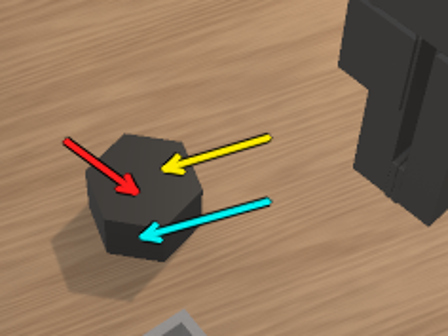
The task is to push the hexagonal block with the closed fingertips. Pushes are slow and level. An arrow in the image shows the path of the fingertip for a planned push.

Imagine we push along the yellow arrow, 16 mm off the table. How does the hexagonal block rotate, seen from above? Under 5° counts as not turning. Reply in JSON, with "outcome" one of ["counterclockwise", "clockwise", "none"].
{"outcome": "counterclockwise"}
